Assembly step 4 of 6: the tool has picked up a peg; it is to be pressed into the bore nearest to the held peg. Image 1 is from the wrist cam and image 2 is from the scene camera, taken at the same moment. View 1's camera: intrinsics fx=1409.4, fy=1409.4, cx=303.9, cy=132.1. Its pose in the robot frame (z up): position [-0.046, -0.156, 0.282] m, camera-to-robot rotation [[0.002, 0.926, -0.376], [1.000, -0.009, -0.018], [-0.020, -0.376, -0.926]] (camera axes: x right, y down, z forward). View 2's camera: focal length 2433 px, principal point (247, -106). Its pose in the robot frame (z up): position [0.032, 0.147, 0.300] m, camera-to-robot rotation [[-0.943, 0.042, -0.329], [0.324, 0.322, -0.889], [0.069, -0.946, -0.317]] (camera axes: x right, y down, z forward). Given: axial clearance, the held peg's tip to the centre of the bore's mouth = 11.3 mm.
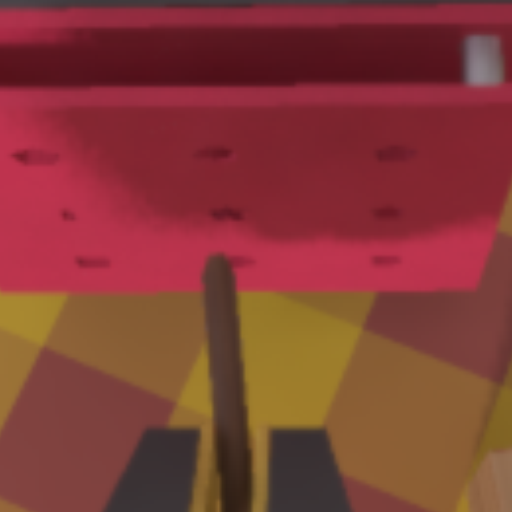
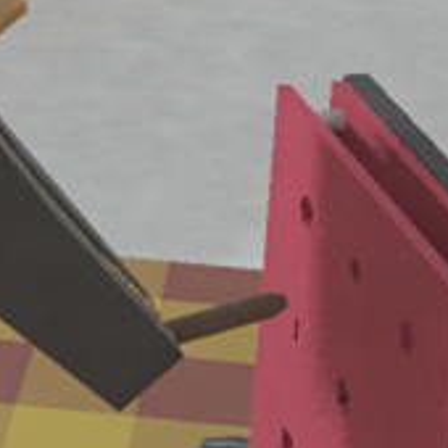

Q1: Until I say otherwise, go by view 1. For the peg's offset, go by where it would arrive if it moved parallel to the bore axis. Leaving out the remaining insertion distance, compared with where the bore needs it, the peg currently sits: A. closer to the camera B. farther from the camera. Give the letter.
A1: B

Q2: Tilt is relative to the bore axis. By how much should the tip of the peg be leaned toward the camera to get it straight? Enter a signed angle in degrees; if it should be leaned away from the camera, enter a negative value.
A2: -7.3°

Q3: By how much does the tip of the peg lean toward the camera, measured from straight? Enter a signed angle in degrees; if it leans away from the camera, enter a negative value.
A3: 7.3°
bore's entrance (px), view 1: (215, 155)
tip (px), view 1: (216, 254)
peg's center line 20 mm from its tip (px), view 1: (231, 423)
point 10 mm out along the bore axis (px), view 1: (213, 234)
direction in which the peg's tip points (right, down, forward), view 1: [-0.10, -0.96, 0.25]
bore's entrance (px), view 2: (354, 272)
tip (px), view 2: (285, 300)
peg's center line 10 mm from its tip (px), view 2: (226, 317)
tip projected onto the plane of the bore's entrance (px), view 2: (352, 293)
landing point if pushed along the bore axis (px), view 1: (218, 166)
